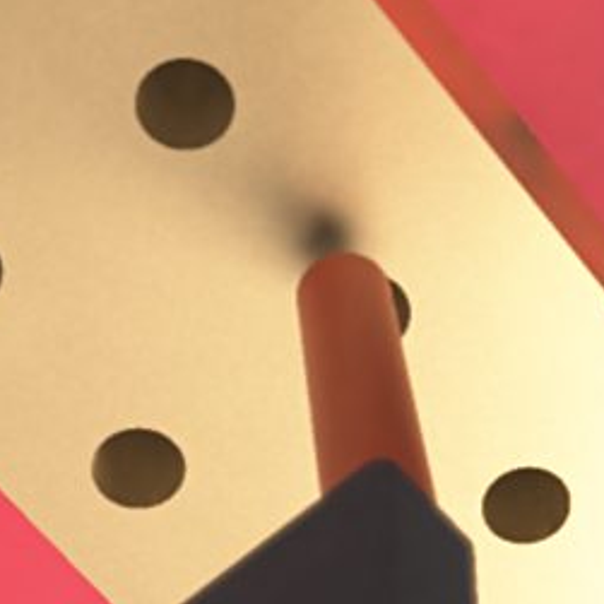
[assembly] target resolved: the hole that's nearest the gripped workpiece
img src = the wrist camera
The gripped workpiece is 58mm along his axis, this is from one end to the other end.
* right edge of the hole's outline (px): [411, 312]

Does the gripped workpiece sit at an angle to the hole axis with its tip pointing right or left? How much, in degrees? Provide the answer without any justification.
4.9 degrees left
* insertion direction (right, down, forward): [-0.07, -0.27, 0.96]
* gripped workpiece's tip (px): [343, 293]
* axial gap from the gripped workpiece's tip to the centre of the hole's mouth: 4.0 mm
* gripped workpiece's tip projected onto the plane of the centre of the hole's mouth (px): [342, 270]
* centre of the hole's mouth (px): [363, 314]
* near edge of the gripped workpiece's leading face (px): [342, 252]
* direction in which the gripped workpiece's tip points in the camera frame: [-0.16, -0.32, 0.94]

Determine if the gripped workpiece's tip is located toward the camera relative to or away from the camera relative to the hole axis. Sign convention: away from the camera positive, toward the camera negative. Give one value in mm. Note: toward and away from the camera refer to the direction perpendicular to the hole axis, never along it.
-4.3

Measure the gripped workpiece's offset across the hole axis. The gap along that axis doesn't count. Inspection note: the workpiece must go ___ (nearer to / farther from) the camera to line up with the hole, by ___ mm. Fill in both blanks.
Farther from, 4.3 mm
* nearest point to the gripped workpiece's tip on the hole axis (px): [364, 338]
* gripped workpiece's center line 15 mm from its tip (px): [361, 401]

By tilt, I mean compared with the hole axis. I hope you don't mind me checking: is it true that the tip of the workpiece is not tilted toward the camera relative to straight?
No

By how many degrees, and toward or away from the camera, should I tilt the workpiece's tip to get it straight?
2.7 degrees, away from the camera.
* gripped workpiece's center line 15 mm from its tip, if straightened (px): [344, 394]
